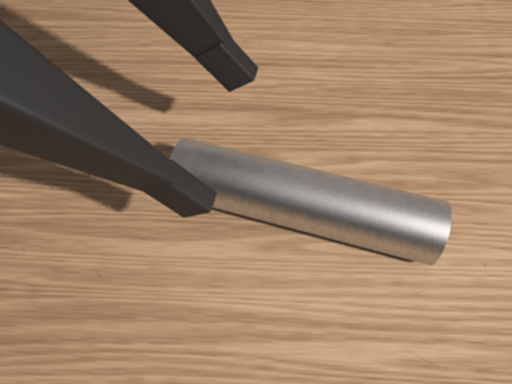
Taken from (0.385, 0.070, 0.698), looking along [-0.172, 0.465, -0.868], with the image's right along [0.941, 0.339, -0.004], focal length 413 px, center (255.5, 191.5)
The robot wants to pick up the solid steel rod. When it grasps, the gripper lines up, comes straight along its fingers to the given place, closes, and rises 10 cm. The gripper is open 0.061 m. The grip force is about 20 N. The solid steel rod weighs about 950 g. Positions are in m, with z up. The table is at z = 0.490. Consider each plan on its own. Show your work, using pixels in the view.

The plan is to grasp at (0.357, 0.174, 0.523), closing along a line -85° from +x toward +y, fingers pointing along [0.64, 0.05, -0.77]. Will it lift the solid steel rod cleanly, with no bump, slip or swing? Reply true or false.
Open fingertips: (259, 234) and (289, 132)
Their height above the table: 0.033 m
Way in: clear.
The fingers overlap it by 0.006 m from their tips.
They meet a corner or a slope.
That's too steep for friction to hold.
Answer: false

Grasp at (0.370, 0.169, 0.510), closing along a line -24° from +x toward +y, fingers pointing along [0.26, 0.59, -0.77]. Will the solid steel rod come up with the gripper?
Open fingertips: (252, 172) and (342, 245)
Their height above the table: 0.020 m
Way in: a finger hits the solid steel rod at (211, 174).
Answer: No

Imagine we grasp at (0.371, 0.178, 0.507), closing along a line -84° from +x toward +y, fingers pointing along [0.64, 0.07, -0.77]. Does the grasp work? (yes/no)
Open fingertips: (291, 249) and (312, 150)
Their height above the table: 0.017 m
Way in: clear.
The fingers overlap it by 0.026 m from their tips.
Width at the pads: 0.033 m
Once gripped, the pads press on it about 5° from head-on.
Weight: about 950 g
Center of mass: (302, 198)
The pads can hold that.
Answer: yes

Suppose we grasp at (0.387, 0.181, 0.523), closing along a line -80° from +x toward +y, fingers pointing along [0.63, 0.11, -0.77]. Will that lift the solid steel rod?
Open fingertips: (332, 242) and (342, 136)
Their height above the table: 0.033 m
Way in: clear.
The fingers overlap it by 0.006 m from their tips.
They meet a corner or a slope.
That's too steep for friction to hold.
Answer: No.
